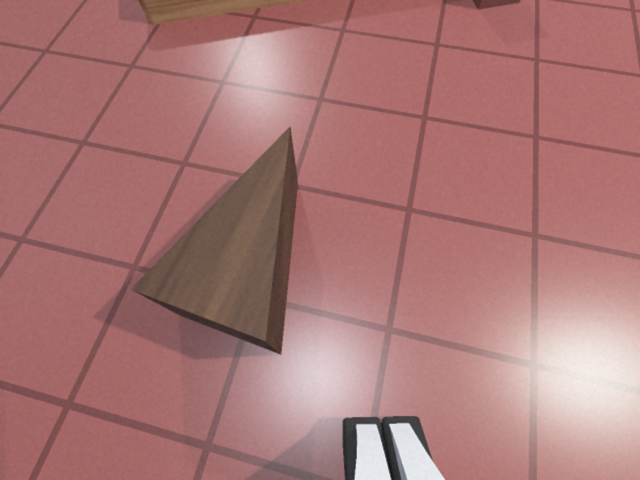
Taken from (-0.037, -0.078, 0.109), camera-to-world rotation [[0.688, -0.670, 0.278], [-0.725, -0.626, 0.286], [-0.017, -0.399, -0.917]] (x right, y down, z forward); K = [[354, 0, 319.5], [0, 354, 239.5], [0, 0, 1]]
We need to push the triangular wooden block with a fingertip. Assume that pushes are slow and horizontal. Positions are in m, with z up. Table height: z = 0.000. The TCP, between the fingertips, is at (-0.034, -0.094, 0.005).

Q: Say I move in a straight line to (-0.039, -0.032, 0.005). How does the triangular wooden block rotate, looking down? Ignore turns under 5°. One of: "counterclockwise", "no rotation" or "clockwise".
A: clockwise

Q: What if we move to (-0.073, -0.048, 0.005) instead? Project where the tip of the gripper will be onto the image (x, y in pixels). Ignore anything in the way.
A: (150, 417)
